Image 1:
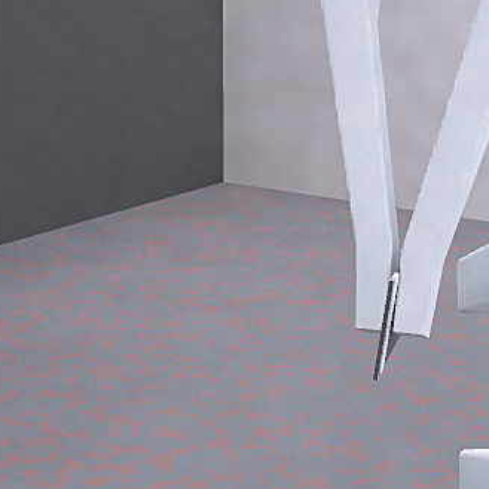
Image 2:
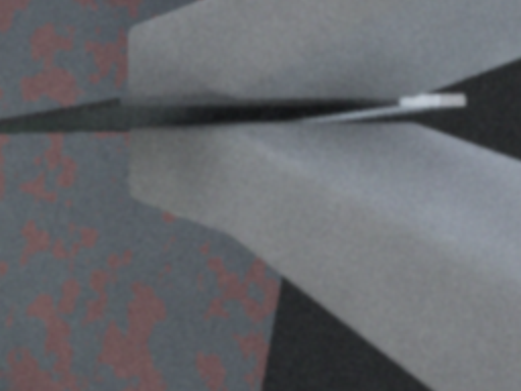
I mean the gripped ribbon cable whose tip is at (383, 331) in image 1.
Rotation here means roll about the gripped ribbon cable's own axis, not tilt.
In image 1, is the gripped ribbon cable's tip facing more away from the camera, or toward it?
Toward
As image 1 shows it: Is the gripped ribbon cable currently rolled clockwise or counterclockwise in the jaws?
Clockwise
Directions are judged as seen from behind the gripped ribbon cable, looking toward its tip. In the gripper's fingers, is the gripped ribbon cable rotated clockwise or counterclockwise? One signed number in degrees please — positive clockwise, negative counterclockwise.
-6
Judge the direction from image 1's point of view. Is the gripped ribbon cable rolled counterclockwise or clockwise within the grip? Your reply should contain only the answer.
Clockwise
